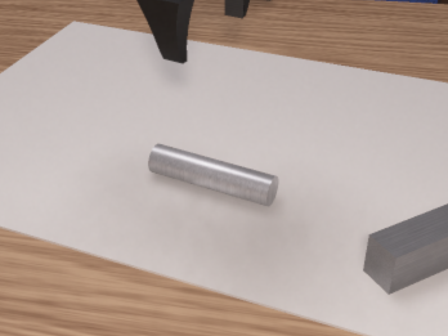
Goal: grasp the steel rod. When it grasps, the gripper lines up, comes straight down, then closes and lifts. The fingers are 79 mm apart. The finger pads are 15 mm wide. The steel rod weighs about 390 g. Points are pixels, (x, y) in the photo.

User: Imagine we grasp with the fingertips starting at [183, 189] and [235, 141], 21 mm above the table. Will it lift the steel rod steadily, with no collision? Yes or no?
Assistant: No
